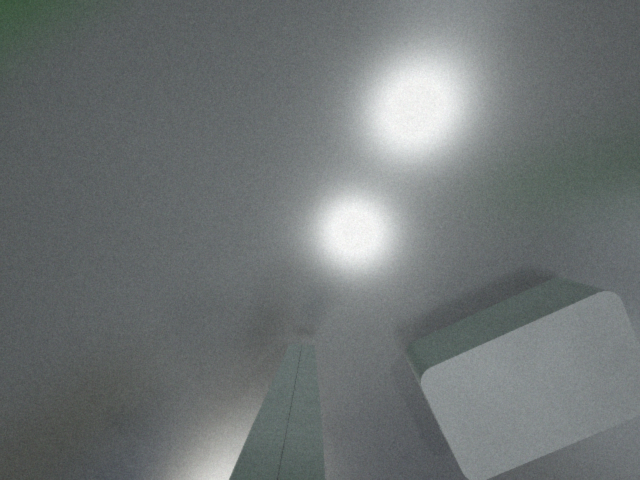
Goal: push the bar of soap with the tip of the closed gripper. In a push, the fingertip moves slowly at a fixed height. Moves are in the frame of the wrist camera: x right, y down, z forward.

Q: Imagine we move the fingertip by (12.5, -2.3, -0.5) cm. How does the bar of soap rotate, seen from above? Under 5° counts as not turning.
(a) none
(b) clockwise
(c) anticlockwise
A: b

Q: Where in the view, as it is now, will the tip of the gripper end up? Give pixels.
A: (561, 304)

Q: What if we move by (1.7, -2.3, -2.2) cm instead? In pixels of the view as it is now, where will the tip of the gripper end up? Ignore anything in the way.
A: (338, 312)

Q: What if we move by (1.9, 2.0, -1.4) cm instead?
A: (343, 404)

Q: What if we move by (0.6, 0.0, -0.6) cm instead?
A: (314, 352)
